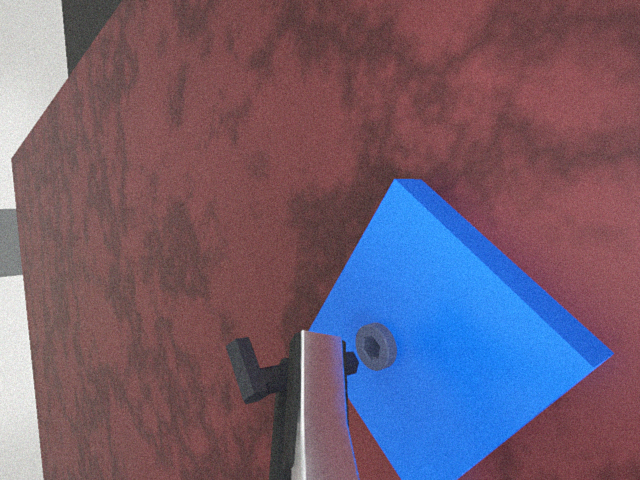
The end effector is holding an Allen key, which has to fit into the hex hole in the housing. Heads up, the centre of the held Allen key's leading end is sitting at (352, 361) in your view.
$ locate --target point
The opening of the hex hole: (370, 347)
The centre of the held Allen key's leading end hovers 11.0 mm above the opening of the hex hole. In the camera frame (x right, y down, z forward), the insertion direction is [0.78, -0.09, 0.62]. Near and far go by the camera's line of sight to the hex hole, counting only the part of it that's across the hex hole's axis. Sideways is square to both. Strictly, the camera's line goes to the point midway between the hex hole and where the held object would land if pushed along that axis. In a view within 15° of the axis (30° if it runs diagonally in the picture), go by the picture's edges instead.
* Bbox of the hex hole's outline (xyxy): [362, 337, 378, 358]
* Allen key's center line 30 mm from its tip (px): (255, 382)
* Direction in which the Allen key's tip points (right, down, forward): [0.82, -0.01, 0.58]
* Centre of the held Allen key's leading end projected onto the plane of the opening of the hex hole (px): (379, 352)
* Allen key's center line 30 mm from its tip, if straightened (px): (259, 394)
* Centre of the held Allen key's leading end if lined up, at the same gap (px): (343, 356)

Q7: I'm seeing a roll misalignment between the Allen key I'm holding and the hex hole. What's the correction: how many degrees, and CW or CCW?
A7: 7° CCW

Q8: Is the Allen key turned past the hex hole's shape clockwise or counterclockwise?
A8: clockwise

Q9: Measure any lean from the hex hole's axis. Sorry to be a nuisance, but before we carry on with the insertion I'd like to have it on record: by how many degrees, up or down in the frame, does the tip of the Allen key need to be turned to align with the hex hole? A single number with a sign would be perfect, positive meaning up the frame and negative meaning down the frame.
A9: +5°

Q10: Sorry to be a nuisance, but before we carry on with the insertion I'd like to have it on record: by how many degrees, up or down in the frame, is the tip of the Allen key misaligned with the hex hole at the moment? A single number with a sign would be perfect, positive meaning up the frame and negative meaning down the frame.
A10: -5°

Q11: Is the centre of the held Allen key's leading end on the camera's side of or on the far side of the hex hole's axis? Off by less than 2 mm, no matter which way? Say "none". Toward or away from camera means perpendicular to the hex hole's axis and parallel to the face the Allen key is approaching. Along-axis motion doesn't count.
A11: Camera's side

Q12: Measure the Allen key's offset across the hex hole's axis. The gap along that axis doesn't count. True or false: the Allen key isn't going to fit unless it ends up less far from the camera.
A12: False
